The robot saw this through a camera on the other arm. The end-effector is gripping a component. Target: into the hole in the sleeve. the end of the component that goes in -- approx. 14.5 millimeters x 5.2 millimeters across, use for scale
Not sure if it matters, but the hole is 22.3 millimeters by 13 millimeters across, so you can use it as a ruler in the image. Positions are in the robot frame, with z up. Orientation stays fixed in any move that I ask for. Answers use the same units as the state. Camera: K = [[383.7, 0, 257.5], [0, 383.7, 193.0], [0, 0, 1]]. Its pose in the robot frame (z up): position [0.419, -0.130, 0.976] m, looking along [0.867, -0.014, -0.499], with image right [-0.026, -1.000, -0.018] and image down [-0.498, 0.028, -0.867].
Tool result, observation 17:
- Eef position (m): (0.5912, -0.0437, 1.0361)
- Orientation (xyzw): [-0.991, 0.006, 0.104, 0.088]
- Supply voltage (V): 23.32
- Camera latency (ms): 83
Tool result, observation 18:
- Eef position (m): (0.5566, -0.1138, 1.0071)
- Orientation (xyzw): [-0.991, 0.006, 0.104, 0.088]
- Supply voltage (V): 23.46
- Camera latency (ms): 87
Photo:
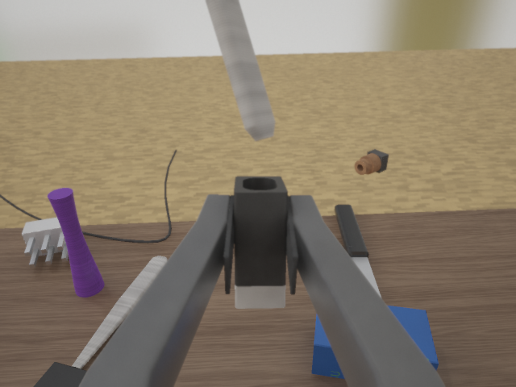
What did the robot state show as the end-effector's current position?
(0.5566, -0.1138, 1.0071)
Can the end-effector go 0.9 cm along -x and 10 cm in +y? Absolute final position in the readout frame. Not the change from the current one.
(0.5476, -0.0138, 1.0071)
